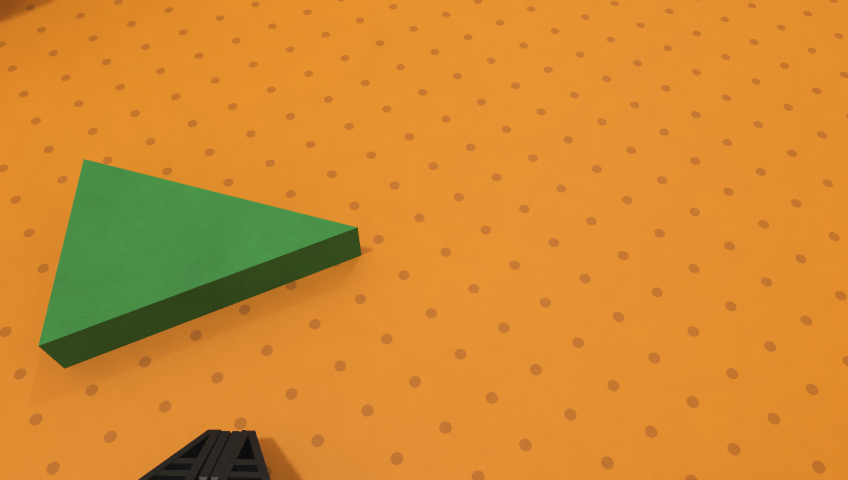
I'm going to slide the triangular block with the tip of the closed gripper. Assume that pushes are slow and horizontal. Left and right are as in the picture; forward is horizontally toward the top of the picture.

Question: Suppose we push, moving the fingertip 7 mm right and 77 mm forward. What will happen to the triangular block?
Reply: It slides, and turns counterclockwise by about 40° (seen from above).

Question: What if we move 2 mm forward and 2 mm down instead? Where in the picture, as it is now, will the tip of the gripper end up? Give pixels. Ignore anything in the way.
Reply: (235, 441)
